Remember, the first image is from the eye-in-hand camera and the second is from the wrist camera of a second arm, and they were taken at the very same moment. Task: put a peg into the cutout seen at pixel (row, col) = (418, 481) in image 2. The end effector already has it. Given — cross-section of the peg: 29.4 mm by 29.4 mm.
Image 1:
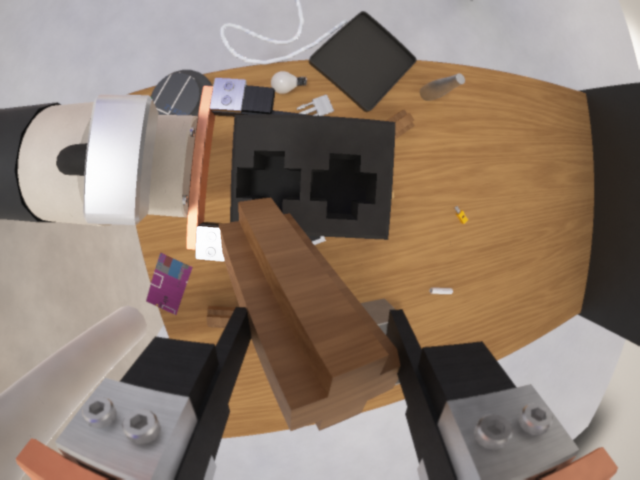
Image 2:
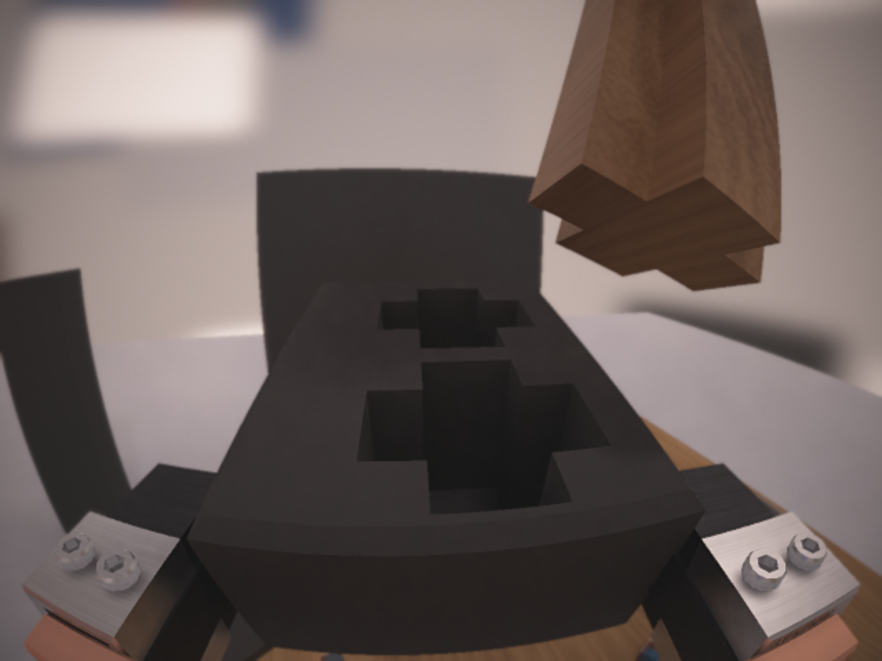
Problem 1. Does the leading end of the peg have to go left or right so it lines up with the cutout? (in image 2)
Left

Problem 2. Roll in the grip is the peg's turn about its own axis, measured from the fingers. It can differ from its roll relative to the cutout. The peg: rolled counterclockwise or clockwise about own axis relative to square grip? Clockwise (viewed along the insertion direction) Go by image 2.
Clockwise

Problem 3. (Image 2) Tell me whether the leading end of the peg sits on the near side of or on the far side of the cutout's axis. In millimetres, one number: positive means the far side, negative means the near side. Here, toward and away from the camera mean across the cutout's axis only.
7.9

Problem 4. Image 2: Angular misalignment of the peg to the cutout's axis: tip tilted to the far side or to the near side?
Near side

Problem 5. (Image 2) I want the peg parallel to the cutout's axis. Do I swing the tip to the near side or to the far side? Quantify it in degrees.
Far side, 34°

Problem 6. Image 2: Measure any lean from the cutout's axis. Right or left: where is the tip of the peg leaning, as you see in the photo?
left

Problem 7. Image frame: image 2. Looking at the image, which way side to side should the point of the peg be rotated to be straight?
Right

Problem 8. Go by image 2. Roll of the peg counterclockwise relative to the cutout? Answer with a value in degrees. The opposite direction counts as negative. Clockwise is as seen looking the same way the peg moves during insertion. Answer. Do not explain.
3

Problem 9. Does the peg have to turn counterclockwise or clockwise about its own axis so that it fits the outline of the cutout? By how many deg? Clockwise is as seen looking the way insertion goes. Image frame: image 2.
Clockwise, 3°
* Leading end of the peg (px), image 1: (255, 232)
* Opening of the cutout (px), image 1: (267, 183)
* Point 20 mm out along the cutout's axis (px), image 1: (259, 183)
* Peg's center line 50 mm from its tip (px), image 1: (303, 321)
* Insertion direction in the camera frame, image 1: [0.00, -0.19, 0.98]
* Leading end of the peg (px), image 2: (652, 240)
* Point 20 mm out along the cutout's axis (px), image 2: (491, 272)
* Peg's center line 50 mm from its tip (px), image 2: (674, 7)
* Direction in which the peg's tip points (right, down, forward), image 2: [-0.32, 0.94, -0.08]
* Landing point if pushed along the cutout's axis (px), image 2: (616, 409)
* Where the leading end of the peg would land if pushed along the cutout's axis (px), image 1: (266, 224)

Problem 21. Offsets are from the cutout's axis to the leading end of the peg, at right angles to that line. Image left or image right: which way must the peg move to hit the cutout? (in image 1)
Image right

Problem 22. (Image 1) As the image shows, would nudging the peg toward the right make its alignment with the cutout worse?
No
